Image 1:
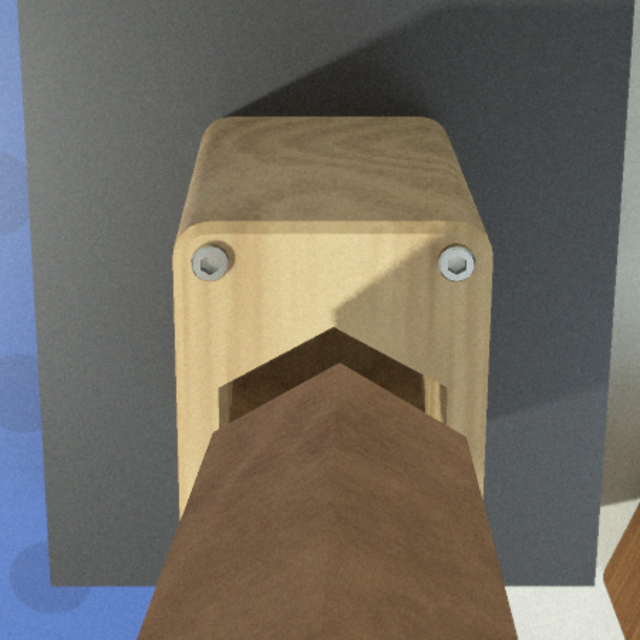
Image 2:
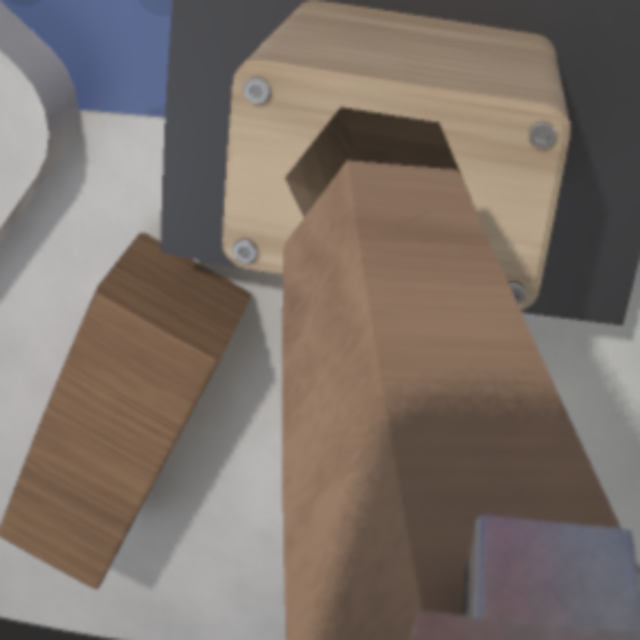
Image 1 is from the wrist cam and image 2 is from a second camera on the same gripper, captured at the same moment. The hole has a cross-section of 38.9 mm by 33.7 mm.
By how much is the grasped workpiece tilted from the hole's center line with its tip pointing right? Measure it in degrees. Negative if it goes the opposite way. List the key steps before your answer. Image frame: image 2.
Tip at (391, 253)
50 mm back along its center line: (428, 414)
If it were straight, that would be at (351, 421)
The difference has a component of 72.0 px right
At about 7.72 px/mm, that's 72.0 / 7.72 = 9.3 mm
Its rear end leans asin(9.3 / 50) = 11° that way, so its tip points left
Final answer: -11

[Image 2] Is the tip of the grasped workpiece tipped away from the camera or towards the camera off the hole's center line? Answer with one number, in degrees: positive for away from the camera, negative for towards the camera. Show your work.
Tip at (391, 253)
50 mm back along its center line: (428, 414)
If it were straight, that would be at (351, 421)
The difference has a component of 21.8 px towards the camera
At about 6.07 px/mm, that's 21.8 / 6.07 = 3.6 mm
Its rear end leans asin(3.6 / 50) = 4° that way, so its tip points away from the camera
Final answer: 4
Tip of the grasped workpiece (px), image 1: (338, 506)
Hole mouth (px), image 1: (332, 447)
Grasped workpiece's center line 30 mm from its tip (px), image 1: (333, 606)
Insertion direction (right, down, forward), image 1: [0.00, -0.27, 0.96]
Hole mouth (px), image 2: (379, 193)
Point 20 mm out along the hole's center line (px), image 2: (366, 236)
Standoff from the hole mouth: 24.5 mm
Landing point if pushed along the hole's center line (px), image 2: (404, 198)
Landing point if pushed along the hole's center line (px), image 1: (333, 416)
